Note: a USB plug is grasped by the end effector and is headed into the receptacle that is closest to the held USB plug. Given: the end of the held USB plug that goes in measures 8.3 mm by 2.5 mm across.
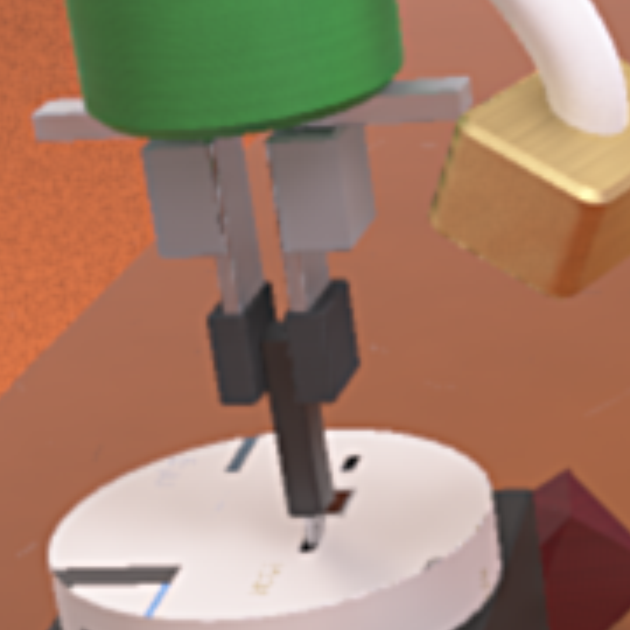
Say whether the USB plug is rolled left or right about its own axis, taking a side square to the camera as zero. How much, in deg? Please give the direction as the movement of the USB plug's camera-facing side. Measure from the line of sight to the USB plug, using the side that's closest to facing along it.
Unclear from this view: probably between 31.0° left and 10.0° right. A closer look or another angle would help.
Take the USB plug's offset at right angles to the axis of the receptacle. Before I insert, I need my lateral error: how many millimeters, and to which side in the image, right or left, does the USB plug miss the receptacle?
1.7 mm, right
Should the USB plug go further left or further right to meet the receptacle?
left
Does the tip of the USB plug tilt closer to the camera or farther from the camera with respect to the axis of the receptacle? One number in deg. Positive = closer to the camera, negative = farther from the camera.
+0.2
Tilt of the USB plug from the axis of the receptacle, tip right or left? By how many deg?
0.8° right
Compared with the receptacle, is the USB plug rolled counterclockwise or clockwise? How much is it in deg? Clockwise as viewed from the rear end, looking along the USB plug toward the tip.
Unclear from this view: somewhere between 26.0° clockwise and 15.0° counterclockwise. A closer look or another angle would help.
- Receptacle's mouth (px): (309, 543)
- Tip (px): (316, 536)
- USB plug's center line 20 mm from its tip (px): (302, 448)
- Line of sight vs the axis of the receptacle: 65.8°
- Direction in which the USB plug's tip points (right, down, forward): [0.14, 0.91, 0.40]
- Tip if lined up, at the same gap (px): (308, 539)
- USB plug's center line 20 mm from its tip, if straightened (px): (303, 448)
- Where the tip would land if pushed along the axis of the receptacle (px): (317, 541)
